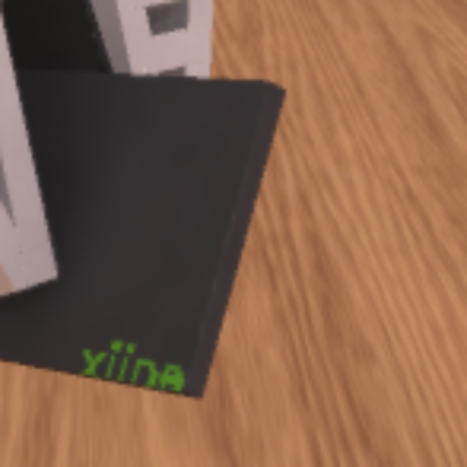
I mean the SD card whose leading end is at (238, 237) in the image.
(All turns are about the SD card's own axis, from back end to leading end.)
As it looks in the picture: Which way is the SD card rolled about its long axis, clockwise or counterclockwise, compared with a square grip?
clockwise

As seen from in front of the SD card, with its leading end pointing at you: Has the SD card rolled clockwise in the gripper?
yes
